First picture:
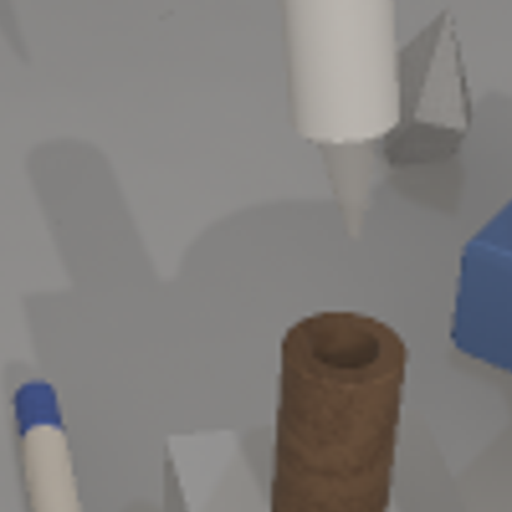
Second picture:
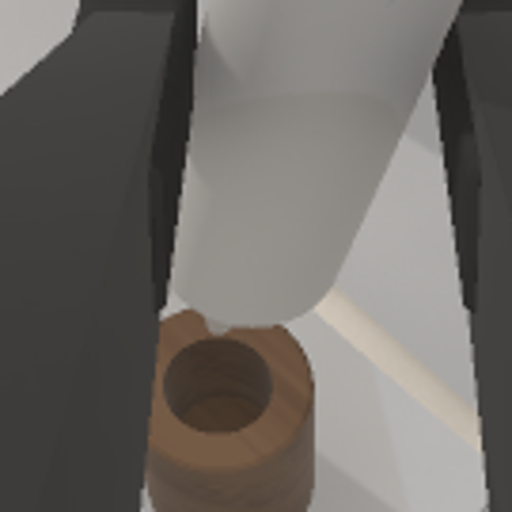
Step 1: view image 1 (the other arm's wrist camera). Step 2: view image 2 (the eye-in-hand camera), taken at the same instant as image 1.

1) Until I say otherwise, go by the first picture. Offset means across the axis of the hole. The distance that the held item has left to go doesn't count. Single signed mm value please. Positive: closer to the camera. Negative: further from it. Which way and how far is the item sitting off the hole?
-1.3
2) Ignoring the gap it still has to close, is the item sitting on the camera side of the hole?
No
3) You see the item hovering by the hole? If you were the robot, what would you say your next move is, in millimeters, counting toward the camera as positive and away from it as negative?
+1.3 mm
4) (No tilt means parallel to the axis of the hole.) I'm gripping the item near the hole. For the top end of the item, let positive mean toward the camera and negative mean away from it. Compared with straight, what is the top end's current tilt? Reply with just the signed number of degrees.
-4
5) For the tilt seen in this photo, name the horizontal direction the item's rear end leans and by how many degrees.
Left, 9°
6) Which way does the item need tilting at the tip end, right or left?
Left
